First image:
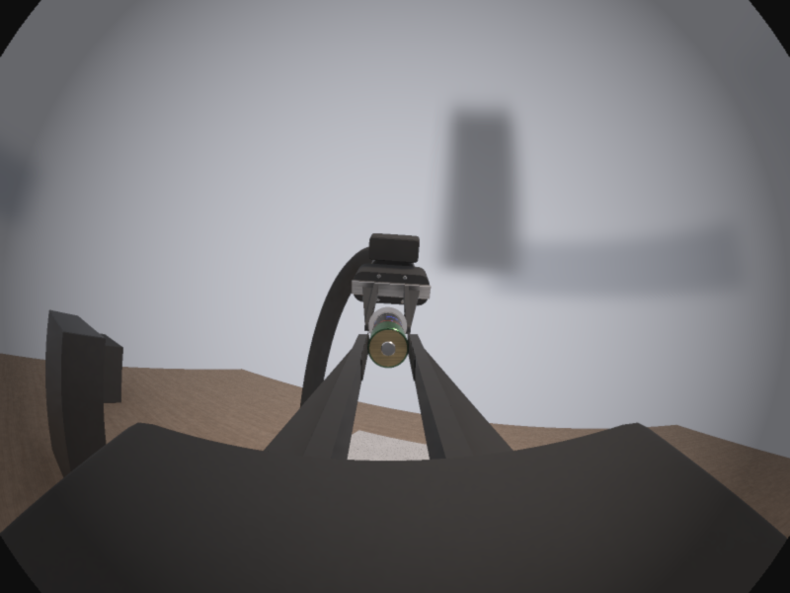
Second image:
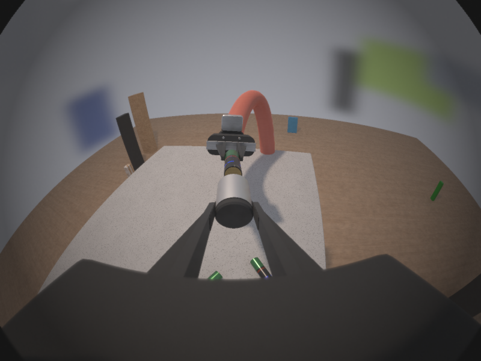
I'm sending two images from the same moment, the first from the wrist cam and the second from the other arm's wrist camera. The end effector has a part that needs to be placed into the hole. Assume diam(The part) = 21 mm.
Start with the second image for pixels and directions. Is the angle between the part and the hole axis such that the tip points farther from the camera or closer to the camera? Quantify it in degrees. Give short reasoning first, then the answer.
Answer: Tip at [233, 174]
50 mm back along its center line: [232, 160]
If it were straight, that would be at [232, 155]
The difference has a component of 5.0 px farther from the camera
At about 0.64 px/mm, that's 5.0 / 0.64 = 7.8 mm
Its rear end leans asin(7.8 / 50) = 9° that way, so its tip points closer to the camera
So: Closer, 9 degrees
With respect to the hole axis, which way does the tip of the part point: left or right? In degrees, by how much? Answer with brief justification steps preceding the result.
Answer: Tip at [233, 174]
50 mm back along its center line: [232, 160]
If it were straight, that would be at [232, 155]
The difference has a component of 0.6 px left
At about 0.72 px/mm, that's 0.6 / 0.72 = 0.8 mm
Its rear end leans asin(0.8 / 50) = 1° that way, so its tip points right
So: Right, 1 degree
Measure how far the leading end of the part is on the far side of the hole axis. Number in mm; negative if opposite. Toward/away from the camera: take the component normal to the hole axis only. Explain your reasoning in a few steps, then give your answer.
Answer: Tip at [233, 174], hole at [233, 187]
Gap along the axis ≈ 26.4 mm
Pushed straight in, it lands at [233, 189]
Its miss has a component of 1.6 px farther from the camera
Scale that way ≈ 0.79 px/mm
Offset = 1.6 / 0.79 = 2.0 mm
So: 2.0
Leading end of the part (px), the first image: [387, 328]
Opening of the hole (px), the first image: [387, 326]
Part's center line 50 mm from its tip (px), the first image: [388, 340]
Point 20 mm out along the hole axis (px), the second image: [233, 176]
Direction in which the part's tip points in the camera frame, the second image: [0.06, 0.43, -0.90]
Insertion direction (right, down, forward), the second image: [0.05, 0.57, -0.82]
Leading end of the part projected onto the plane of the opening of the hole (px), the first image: [387, 328]
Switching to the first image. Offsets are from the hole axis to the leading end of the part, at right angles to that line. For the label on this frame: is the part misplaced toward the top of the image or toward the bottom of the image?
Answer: Bottom
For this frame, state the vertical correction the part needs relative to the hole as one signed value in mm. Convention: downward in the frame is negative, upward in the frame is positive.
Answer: +2.0 mm
